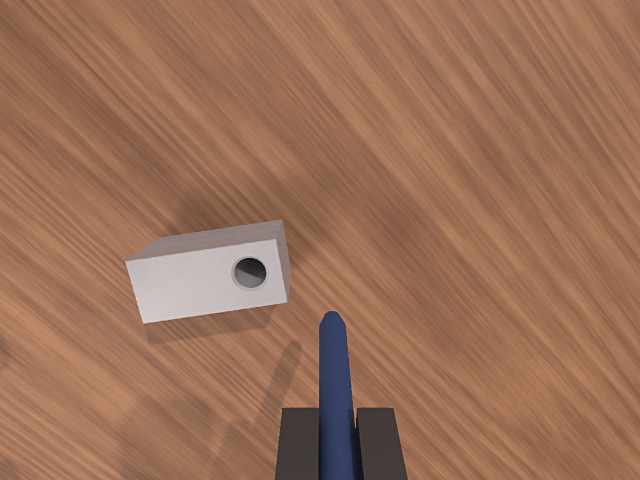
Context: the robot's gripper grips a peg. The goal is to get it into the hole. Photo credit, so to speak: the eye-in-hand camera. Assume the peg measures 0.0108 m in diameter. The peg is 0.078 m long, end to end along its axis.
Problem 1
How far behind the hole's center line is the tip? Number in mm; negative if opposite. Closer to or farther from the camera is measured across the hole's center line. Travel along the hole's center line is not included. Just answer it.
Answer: 12.3

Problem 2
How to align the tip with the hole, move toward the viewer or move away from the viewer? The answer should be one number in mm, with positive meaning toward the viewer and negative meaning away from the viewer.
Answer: 12.3

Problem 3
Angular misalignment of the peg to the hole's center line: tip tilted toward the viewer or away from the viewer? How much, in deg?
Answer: 11 degrees toward

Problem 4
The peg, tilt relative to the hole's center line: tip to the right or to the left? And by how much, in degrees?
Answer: 0 degrees
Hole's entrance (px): [249, 273]
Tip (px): [332, 317]
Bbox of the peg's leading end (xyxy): [323, 310, 340, 324]
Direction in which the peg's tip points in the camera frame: [0.00, -0.44, 0.90]
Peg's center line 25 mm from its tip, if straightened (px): [336, 349]
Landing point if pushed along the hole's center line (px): [331, 309]
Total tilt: 11 degrees
